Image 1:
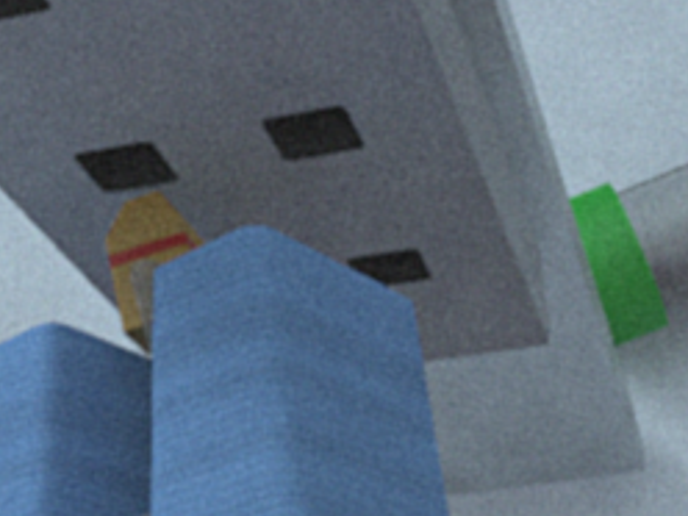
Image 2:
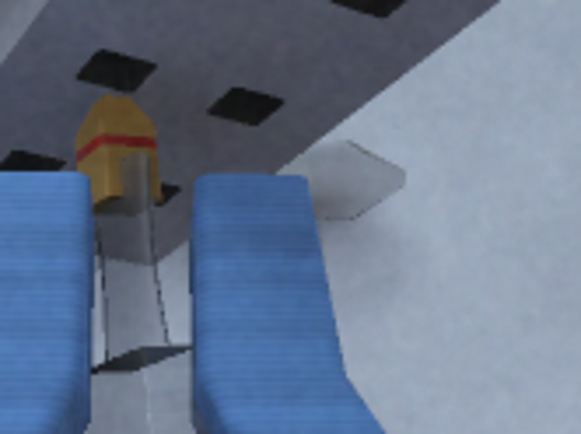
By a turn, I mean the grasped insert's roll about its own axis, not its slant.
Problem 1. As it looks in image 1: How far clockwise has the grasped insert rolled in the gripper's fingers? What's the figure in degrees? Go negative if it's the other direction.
+27
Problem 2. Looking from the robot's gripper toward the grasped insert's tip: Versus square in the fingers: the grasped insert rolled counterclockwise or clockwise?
Clockwise
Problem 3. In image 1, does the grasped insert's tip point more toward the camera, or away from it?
Away
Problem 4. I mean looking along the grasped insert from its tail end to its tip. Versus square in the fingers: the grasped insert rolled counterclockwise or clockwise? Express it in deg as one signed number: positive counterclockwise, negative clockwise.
-27
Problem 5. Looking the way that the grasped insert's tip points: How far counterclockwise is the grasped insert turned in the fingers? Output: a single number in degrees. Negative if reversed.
-27
